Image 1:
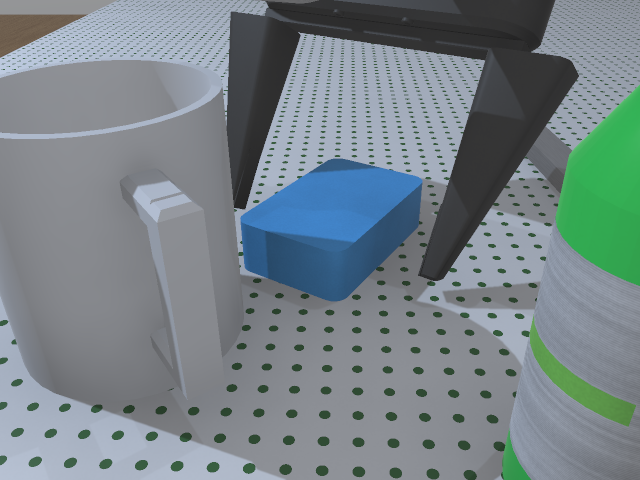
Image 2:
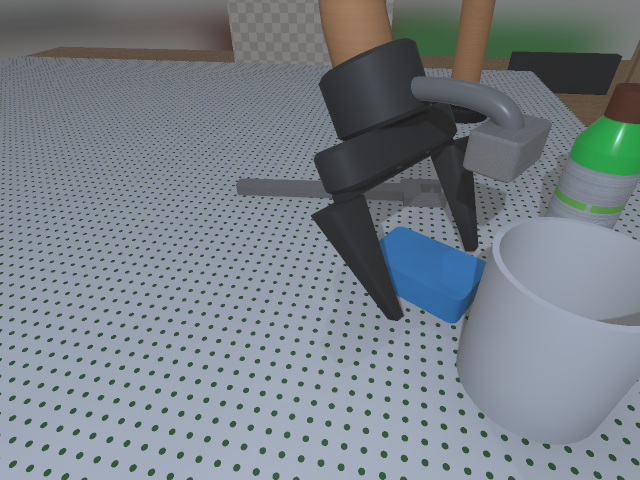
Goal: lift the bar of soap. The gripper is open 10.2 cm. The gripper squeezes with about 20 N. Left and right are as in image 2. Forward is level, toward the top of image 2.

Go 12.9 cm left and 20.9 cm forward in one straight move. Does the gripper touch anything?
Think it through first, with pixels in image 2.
Path of the gripper's tip: (437, 280) to (290, 165)
Height above the table: 0.9 cm to 0.9 cm
After 10.8 cm, a finger hits the wrench at (388, 191).
Answer: Yes
